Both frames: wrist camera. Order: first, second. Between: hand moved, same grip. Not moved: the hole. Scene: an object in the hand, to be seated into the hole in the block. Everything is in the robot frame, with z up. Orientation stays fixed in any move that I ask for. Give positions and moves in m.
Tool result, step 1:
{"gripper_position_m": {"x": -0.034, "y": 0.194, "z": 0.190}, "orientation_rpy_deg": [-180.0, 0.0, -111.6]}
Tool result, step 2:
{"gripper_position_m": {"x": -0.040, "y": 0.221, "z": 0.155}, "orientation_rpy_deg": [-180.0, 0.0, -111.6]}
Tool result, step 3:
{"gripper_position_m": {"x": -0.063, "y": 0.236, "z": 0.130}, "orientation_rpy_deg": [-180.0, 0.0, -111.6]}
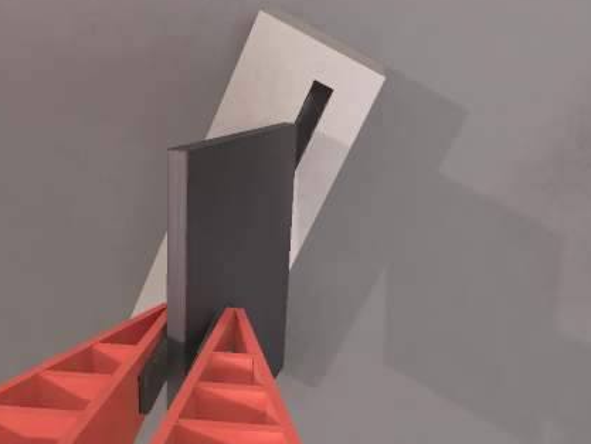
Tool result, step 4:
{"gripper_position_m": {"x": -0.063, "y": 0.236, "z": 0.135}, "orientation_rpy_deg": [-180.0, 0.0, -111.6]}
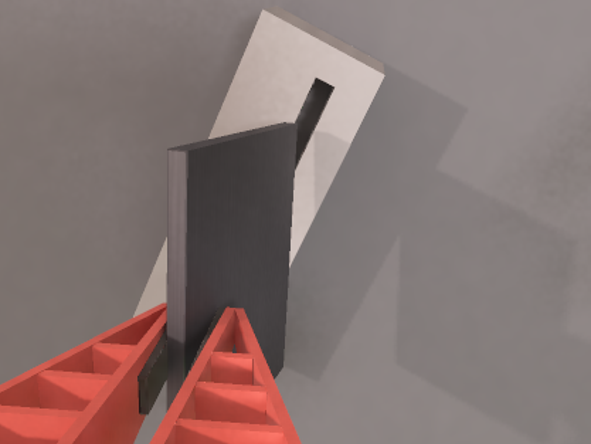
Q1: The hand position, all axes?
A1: {"x": -0.063, "y": 0.236, "z": 0.135}
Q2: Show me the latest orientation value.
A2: [-180.0, 0.0, -111.6]
